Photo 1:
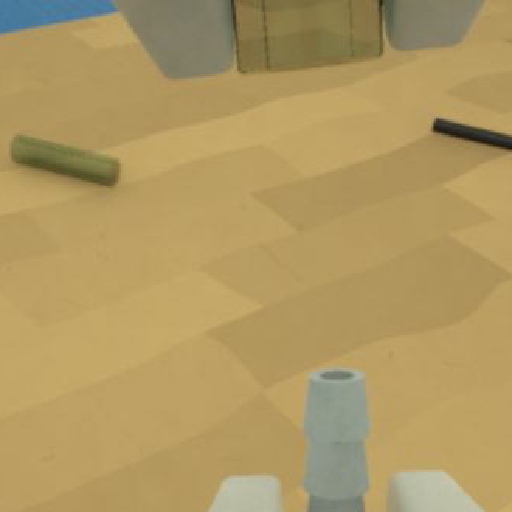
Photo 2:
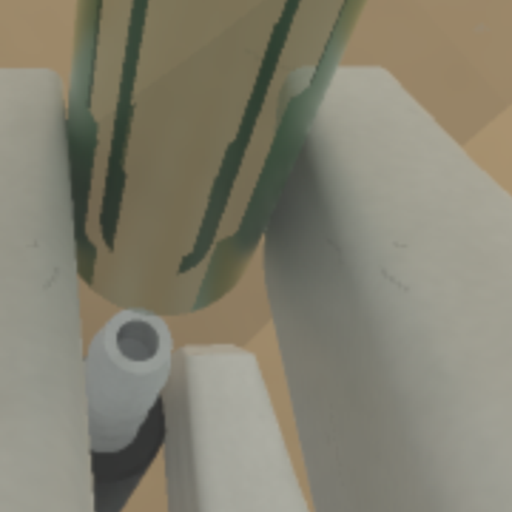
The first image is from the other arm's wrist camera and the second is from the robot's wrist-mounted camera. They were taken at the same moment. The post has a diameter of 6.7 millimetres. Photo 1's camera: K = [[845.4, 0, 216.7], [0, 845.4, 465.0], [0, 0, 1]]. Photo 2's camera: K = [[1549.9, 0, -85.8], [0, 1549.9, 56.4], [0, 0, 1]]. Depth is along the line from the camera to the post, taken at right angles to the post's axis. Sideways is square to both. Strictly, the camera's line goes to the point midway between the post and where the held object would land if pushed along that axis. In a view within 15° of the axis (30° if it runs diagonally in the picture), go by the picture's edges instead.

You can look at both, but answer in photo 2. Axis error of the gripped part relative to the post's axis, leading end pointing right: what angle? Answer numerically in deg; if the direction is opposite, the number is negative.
3
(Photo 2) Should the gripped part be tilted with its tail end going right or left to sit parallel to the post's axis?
right
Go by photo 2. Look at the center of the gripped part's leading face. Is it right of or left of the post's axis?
left
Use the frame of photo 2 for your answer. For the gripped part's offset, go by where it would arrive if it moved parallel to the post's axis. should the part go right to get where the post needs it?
yes
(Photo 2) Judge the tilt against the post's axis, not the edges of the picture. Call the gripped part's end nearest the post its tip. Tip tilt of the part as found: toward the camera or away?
As found, the tip is tilted 3° away from the camera.
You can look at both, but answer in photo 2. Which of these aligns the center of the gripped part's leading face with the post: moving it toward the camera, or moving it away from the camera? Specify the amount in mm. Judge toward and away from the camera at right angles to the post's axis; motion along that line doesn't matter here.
away, 1.5 mm
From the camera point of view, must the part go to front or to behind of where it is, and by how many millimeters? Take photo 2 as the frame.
To behind, 1.5 mm
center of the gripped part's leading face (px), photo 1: (310, 66)
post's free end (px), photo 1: (336, 375)
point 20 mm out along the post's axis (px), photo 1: (338, 152)
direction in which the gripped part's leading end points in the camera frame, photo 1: [0.11, 0.92, 0.38]
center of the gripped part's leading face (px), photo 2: (157, 221)
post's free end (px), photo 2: (137, 340)
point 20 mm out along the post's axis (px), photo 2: (178, 252)
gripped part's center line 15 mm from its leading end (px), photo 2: (181, 127)
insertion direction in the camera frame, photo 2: [0.00, 0.45, 0.89]
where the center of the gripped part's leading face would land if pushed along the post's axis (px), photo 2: (107, 347)
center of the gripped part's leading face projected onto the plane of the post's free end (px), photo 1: (311, 377)
